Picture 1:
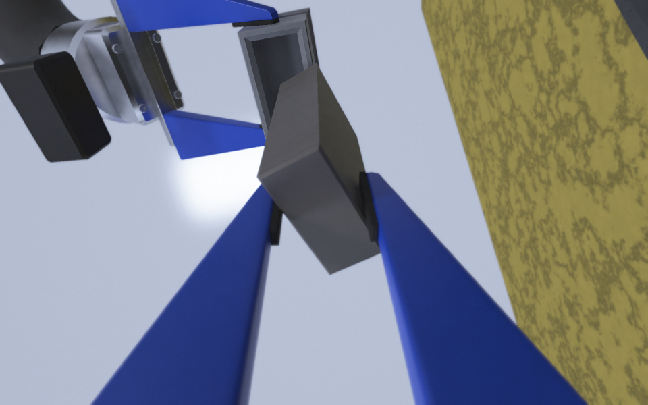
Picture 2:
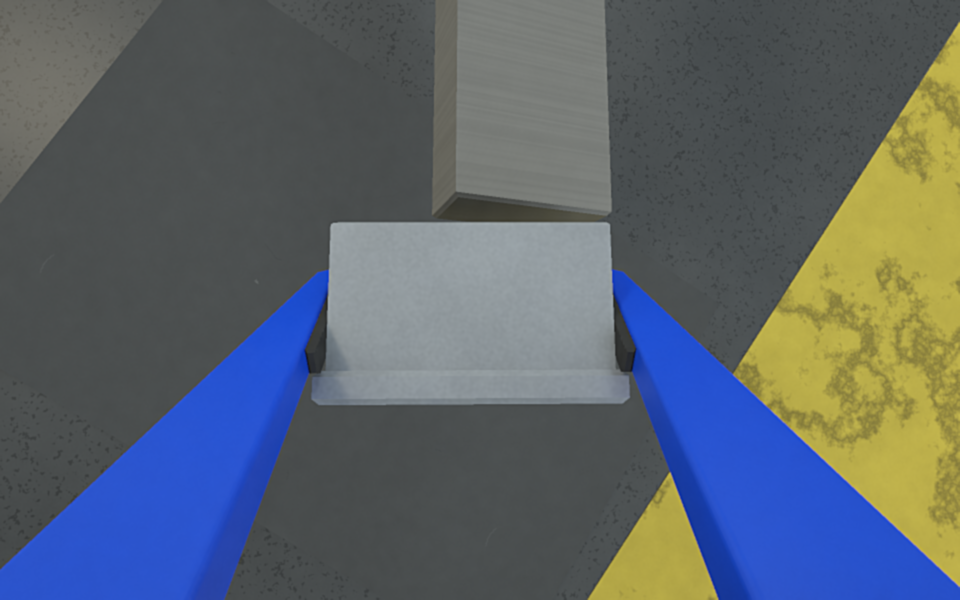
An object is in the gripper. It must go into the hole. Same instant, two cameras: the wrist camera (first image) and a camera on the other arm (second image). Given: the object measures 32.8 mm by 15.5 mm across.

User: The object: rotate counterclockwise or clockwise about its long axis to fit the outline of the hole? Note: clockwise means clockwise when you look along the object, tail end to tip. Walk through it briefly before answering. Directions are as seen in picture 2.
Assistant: Across its tip, its midline runs from (446, 208) to (588, 225)
Matched to the hole, that would run from (443, 216) to (598, 217)
So it's rolled about 20° counterclockwise
Final answer: clockwise
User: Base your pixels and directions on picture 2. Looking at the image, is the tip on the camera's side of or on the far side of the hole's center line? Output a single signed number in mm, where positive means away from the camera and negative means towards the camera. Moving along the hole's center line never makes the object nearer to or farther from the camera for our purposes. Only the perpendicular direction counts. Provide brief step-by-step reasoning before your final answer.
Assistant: Picture 2: tip at (520, 217), hole at (470, 242)
Picture 1: tip at (320, 110), hole at (283, 84)
Let g be the gap along the axis, d the offset away from picture 2's camera, and s the offset to the right in picture 2
s ≈ 9.5 mm
In picture 2 it looks 5.2 mm out along the axis: 0.97 g - 0.25 d + 0.01 s = 5.2
In picture 1 it looks 16.1 mm across the axis (right is positive): 0.91 d + 0.41 s = 16.1
Solving: g = 8.7 mm, d = 13.4 mm
Final answer: 13.4
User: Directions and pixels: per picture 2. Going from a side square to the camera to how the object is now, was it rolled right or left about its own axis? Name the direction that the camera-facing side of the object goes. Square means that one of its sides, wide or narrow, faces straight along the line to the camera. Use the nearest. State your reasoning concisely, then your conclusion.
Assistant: Across its tip, its midline runs from (446, 208) to (588, 225)
Square to the camera, that would run from (443, 218) to (599, 215)
So it's rolled about 25° right
Final answer: right
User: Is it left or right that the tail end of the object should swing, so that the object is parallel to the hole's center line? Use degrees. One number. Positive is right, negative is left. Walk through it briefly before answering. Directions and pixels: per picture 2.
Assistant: Tip at (520, 217)
30 mm back along its center line: (519, 79)
If it were straight, that would be at (518, 79)
The difference has a component of 1.1 px right
At about 4.76 px/mm, that's 1.1 / 4.76 = 0.2 mm
Its tail end leans asin(0.2 / 30) = 0° that way
Final answer: 0
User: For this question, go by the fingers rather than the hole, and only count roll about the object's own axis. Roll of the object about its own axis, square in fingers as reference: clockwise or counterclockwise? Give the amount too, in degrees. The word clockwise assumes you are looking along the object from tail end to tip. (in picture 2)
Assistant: counterclockwise, 27 degrees
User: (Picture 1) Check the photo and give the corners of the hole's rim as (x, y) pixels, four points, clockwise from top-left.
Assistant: (250, 42), (296, 33), (313, 122), (272, 129)
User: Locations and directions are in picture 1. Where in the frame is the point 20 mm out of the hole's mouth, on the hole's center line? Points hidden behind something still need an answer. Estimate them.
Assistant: (279, 99)
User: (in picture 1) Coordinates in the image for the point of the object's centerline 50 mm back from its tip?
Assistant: (323, 169)
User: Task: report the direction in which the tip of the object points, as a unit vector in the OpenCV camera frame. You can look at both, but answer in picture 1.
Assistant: [-0.02, -0.54, 0.84]
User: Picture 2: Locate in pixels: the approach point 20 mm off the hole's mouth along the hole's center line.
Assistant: (470, 136)
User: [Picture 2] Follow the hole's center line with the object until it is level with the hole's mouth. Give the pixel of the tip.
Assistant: (521, 258)
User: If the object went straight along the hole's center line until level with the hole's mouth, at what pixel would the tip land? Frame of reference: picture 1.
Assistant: (320, 103)
